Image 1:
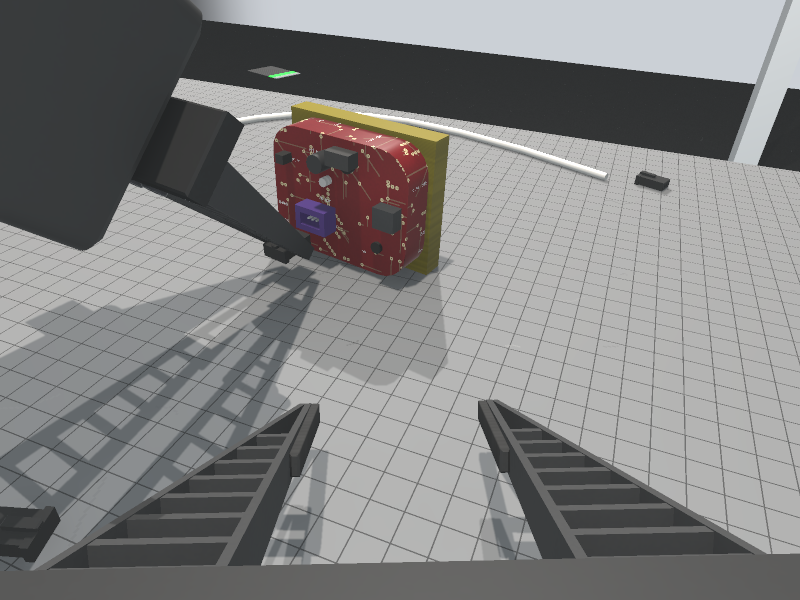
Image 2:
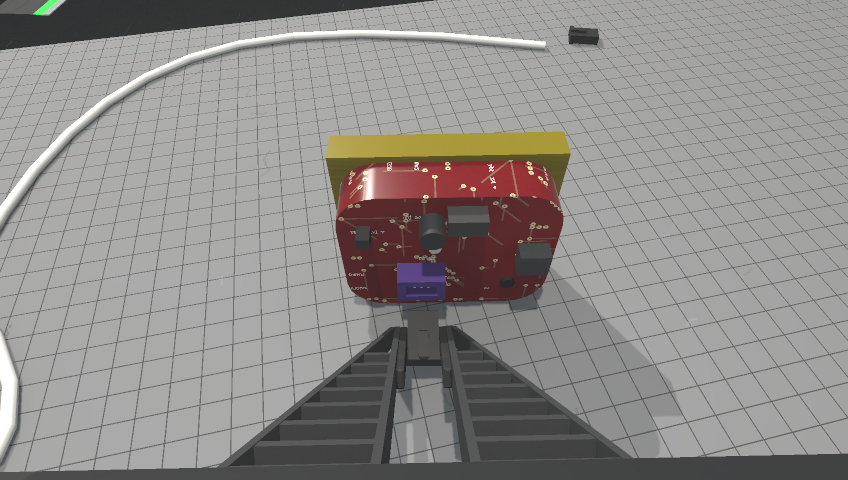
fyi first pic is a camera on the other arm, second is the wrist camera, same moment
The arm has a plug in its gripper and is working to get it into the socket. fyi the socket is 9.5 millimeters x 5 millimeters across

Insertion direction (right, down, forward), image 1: [0.55, -0.45, 0.71]
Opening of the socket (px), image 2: (421, 291)
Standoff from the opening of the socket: 5.0 mm
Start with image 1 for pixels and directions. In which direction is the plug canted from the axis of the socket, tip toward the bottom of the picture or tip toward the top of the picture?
Up
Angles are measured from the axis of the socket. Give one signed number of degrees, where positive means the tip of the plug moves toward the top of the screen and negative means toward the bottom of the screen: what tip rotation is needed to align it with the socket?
-3.7
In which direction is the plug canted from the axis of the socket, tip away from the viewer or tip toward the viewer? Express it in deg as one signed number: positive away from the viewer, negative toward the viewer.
-3.1
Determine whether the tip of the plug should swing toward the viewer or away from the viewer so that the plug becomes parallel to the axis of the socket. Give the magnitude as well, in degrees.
Away, 3.1 deg
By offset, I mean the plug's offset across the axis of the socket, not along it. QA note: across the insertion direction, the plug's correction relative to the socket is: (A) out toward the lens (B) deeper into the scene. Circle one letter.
A
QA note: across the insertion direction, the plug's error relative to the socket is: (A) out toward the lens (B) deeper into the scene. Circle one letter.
B
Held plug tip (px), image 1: (301, 235)
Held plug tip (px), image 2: (422, 313)
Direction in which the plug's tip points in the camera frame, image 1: [0.55, -0.51, 0.66]
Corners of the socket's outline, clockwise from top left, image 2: (405, 287), (437, 286), (437, 295), (406, 296)
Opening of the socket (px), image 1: (309, 220)
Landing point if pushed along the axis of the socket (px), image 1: (310, 230)
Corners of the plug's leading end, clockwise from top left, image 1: (292, 227), (310, 234), (311, 244), (293, 237)
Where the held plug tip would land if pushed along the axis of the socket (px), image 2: (422, 299)
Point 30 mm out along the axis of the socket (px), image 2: (423, 388)
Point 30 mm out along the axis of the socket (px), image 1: (252, 251)
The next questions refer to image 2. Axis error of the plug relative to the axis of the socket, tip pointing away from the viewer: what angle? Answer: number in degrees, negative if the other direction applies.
-4.8
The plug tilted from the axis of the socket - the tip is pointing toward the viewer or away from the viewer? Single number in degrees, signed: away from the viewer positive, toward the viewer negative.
-4.8
